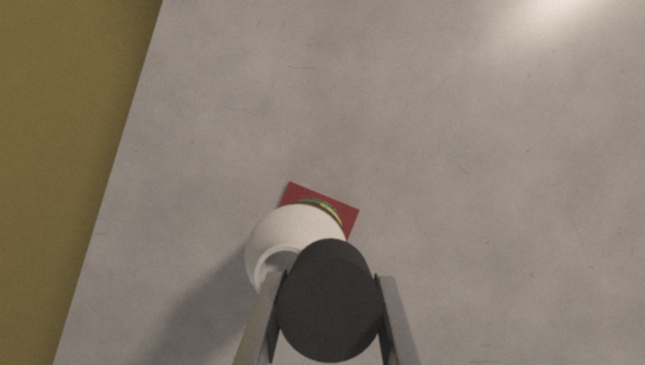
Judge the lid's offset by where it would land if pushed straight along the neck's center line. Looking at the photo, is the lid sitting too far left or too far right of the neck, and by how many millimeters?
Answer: Too far right, 18.6 mm
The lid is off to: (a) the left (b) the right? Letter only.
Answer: b
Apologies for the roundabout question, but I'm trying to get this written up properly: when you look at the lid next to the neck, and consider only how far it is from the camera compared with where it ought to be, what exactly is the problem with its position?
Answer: It's too close to the camera
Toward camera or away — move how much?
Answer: 6.3 mm away from the camera.
